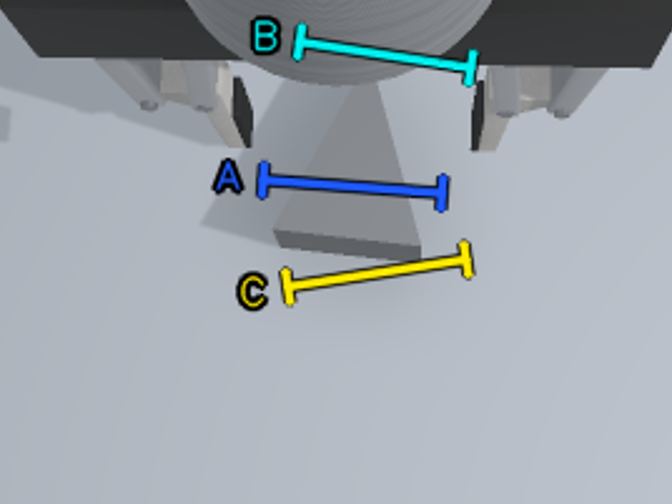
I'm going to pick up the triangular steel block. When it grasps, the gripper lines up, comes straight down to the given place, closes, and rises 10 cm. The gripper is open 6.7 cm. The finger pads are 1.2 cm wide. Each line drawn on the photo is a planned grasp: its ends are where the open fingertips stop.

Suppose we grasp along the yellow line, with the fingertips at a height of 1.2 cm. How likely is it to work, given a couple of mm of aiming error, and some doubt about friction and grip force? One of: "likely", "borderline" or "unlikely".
unlikely
